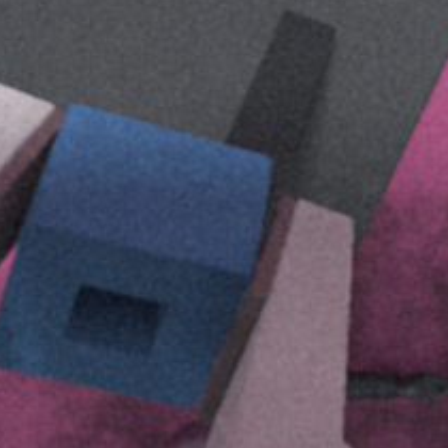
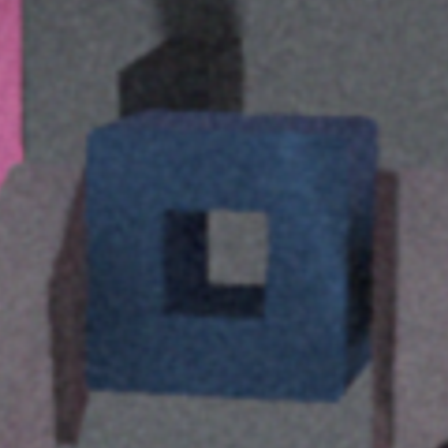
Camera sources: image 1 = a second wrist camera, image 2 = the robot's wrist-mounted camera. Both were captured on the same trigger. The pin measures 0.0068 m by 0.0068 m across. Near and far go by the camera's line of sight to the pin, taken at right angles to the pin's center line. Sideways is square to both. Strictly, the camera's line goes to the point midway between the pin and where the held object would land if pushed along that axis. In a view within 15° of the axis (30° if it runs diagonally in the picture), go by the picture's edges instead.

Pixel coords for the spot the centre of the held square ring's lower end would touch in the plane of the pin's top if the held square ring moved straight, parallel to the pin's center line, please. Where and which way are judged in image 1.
[160, 175]
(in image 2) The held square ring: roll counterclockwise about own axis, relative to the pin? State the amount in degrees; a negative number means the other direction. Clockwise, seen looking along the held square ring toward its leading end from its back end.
-1
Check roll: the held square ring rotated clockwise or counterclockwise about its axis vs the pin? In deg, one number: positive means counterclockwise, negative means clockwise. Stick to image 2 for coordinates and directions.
-1
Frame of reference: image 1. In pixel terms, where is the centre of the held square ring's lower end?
[149, 198]
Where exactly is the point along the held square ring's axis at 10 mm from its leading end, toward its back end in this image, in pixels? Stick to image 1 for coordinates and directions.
[125, 283]
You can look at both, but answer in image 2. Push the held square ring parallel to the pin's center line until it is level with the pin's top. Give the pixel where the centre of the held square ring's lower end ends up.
[259, 228]
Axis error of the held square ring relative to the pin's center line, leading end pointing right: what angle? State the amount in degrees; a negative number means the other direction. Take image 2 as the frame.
8
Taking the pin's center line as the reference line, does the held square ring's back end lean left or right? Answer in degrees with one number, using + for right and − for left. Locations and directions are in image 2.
-8
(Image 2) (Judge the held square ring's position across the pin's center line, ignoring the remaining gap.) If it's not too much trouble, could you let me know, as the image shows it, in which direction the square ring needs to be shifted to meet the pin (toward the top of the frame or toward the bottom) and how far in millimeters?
Toward the top of the frame, 8 mm
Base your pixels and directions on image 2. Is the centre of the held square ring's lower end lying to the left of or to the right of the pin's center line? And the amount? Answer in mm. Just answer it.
right, 7 mm
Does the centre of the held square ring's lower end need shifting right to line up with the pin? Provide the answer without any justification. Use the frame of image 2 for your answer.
no
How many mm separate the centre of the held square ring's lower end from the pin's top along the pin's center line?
3 mm
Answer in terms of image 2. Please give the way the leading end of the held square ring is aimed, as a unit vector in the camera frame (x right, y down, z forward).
[0.17, -0.02, 0.98]
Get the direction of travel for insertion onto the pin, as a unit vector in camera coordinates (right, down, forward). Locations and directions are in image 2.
[0.03, -0.03, 1.00]
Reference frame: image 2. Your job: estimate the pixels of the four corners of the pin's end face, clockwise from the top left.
[117, 71], [208, 70], [209, 160], [118, 161]
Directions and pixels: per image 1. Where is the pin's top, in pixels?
[209, 262]
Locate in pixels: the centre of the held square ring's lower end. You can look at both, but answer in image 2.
[257, 235]
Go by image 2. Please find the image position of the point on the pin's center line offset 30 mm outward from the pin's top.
[112, 165]
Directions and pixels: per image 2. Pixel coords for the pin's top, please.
[163, 116]
